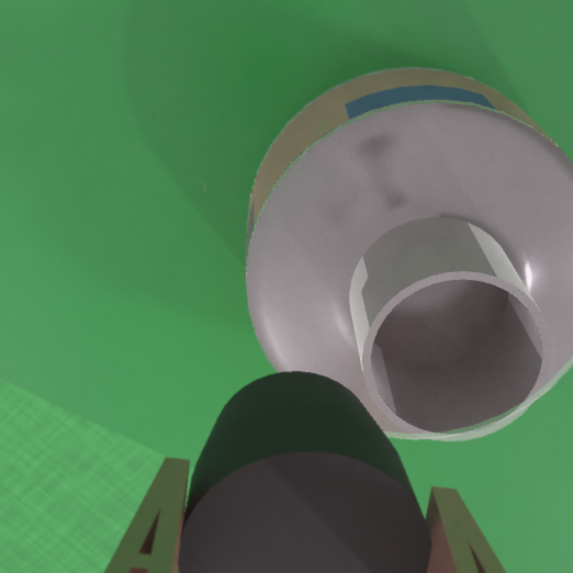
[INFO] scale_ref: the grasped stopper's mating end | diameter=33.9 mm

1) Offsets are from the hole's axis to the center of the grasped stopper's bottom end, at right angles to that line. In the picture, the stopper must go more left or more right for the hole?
More right
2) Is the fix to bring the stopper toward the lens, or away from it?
Away from the lens, 11.0 mm.
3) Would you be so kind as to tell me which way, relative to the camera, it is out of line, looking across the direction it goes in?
Toward the camera
